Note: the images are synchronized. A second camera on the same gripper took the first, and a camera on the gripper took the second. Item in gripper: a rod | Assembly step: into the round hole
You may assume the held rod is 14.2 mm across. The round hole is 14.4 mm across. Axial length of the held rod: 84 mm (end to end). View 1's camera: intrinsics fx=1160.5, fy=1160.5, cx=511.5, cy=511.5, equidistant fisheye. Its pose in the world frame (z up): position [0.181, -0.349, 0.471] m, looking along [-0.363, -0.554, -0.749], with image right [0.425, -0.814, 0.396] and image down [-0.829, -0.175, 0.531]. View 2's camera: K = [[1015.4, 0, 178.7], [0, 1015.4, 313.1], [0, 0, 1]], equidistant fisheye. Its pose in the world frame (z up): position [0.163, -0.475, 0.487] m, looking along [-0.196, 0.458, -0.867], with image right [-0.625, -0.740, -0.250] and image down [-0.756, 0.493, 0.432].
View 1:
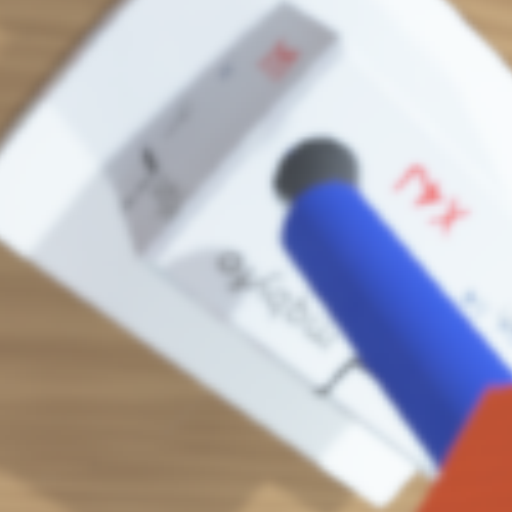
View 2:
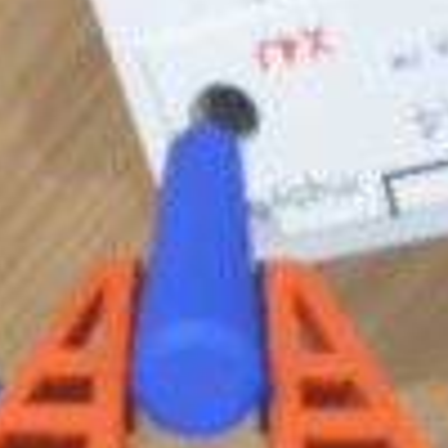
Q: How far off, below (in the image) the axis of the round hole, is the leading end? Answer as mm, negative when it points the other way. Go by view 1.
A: 1.1

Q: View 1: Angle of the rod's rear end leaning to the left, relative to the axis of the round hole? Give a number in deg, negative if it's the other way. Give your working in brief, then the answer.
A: Leading end at (321, 220)
30 mm back along its center line: (409, 333)
If it were straight, that would be at (384, 299)
The difference has a component of 24.7 px to the right
At about 7.81 px/mm, that's 24.7 / 7.81 = 3.2 mm
Its rear end leans asin(3.2 / 30) = 6° that way, so its leading end points to the left
=> -6

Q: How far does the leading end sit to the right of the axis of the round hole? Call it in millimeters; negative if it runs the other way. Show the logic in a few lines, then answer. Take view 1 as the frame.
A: Leading end at (321, 220), round hole at (317, 180)
Gap along the axis ≈ 14.8 mm
Pushed straight in, it lands at (296, 190)
Its miss has a component of 21.5 px to the left
Scale that way ≈ 6.31 px/mm
Offset = 21.5 / 6.31 = 3.4 mm
=> -3.4

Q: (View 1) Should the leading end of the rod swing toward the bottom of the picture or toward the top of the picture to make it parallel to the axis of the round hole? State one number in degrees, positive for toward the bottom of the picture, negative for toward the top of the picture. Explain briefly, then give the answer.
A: Leading end at (321, 220)
30 mm back along its center line: (409, 333)
If it were straight, that would be at (384, 299)
The difference has a component of 41.8 px toward the bottom of the picture
At about 7.28 px/mm, that's 41.8 / 7.28 = 5.7 mm
Its rear end leans asin(5.7 / 30) = 11° that way, so its leading end points toward the top of the picture
=> 11
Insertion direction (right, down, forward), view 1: [-0.40, -0.53, 0.75]
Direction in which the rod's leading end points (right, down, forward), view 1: [-0.48, -0.65, 0.59]
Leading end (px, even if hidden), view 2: (204, 159)
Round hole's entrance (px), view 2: (223, 119)
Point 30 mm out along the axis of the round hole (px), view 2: (185, 165)
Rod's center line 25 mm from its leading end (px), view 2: (202, 203)
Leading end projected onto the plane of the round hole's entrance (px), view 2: (221, 136)

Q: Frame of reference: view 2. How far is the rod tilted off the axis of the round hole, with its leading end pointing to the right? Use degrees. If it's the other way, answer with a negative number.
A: -13

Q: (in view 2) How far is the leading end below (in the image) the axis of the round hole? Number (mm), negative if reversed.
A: 3.6

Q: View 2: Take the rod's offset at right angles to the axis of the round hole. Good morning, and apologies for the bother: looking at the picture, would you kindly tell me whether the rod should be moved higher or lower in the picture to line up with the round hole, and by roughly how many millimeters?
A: Higher, by 3.6 mm
